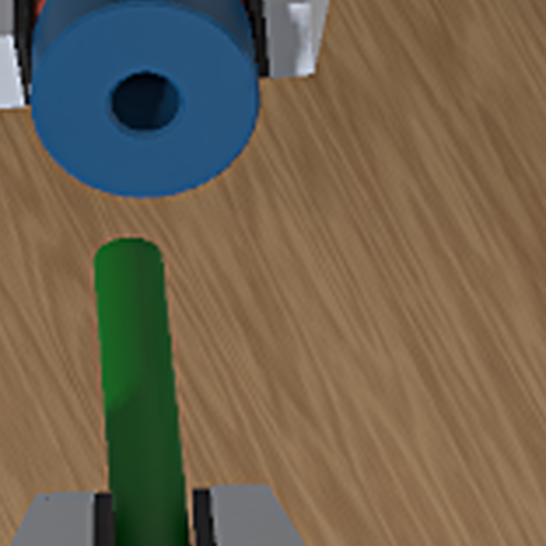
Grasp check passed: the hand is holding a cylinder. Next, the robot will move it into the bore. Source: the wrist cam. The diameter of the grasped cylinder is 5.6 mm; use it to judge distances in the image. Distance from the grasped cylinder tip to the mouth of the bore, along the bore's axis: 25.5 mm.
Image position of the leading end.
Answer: [128, 260]

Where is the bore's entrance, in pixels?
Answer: [145, 105]

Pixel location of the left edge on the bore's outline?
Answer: [111, 106]

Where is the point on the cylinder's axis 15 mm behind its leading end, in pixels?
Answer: [140, 410]

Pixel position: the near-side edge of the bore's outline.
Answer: [144, 75]

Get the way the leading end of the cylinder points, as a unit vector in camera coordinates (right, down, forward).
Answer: [-0.09, -0.80, 0.59]

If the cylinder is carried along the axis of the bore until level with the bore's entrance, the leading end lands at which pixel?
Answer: [122, 93]

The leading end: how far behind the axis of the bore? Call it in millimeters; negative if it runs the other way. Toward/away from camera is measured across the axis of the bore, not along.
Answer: -1.3

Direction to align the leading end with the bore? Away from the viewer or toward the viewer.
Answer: away

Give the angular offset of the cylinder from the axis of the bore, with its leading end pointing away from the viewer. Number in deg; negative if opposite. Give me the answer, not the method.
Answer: -13

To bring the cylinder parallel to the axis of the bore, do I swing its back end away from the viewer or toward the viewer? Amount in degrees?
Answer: 13 degrees toward

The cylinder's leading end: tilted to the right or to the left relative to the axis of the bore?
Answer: left

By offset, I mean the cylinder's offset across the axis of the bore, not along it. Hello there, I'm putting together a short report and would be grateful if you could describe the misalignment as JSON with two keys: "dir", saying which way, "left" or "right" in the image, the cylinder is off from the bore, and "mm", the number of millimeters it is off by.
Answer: {"dir": "left", "mm": 2.0}

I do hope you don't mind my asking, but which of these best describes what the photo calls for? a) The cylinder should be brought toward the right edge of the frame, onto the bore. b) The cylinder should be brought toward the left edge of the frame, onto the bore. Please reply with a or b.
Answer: a
